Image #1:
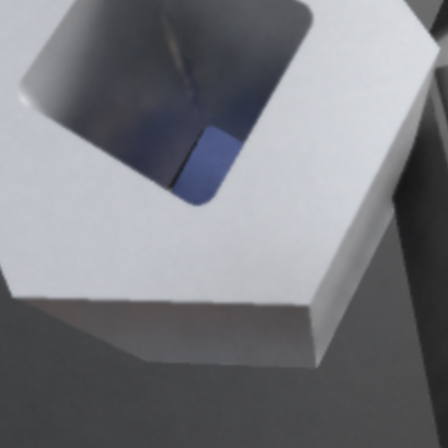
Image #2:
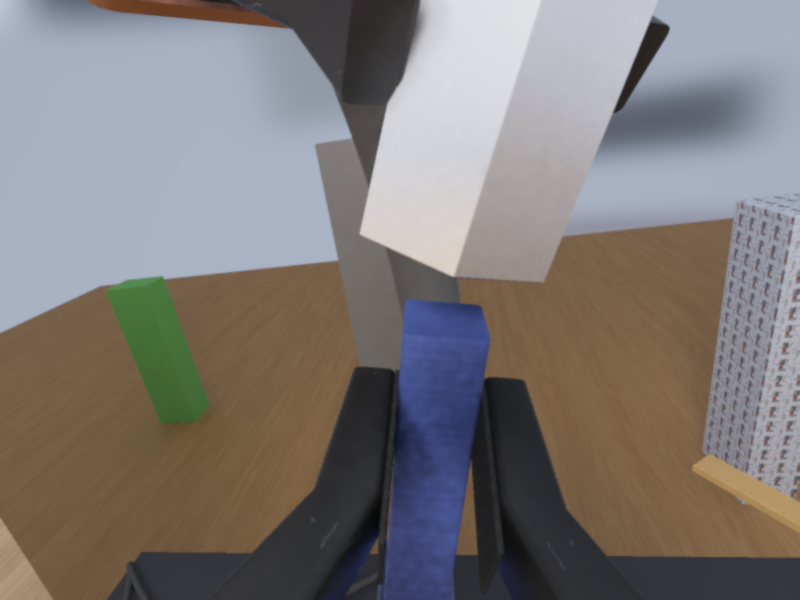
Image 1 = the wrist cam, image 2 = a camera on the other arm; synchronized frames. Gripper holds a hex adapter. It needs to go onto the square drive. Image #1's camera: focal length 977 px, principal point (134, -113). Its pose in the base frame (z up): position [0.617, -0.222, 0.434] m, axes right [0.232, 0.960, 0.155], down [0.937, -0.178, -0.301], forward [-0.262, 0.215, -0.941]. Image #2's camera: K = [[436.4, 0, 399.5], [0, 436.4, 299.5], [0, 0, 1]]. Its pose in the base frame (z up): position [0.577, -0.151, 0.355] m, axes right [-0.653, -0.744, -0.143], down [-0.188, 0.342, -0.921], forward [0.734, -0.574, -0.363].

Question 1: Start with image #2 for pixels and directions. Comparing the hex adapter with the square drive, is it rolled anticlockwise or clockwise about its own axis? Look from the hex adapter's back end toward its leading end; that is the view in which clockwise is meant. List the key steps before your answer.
Across its leading end, its midline runs from (367, 223) to (532, 267)
Matched to the square drive, that would run from (367, 224) to (531, 266)
So it's rolled about 2° clockwise
Answer: Clockwise
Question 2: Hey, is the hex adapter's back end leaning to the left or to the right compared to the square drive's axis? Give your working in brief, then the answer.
Leading end at (450, 245)
30 mm back along its center line: (516, 26)
If it were straight, that would be at (474, 19)
The difference has a component of 42.6 px to the right
At about 7.91 px/mm, that's 42.6 / 7.91 = 5.4 mm
Its back end leans asin(5.4 / 30) = 10° that way, so its leading end points to the left
Answer: Right
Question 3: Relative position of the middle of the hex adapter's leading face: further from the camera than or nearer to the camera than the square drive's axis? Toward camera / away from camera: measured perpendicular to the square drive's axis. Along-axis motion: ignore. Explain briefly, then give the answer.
Leading end at (450, 245), square drive at (444, 318)
Gap along the axis ≈ 10.4 mm
Pushed straight on, it lands at (443, 306)
Its miss has a component of 11.2 px further from the camera
Scale that way ≈ 2.59 px/mm
Offset = 11.2 / 2.59 = 4.3 mm
Answer: Further
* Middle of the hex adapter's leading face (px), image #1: (230, 213)
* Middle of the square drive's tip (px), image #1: (241, 188)
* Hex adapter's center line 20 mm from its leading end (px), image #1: (208, 161)
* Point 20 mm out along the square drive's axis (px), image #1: (261, 156)
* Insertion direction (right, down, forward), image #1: [0.01, 0.42, 0.91]
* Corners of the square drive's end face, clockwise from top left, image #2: (405, 299), (480, 304), (491, 341), (402, 334)
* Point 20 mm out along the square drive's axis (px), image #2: (459, 187)
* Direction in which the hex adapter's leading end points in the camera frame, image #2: [-0.24, 0.89, 0.39]
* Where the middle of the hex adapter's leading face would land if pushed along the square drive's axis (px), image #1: (222, 224)
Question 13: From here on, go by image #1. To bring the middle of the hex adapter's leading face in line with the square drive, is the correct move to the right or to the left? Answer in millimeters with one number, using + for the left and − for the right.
-2.2
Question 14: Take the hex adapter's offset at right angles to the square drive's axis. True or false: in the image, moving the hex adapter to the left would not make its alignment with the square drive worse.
False
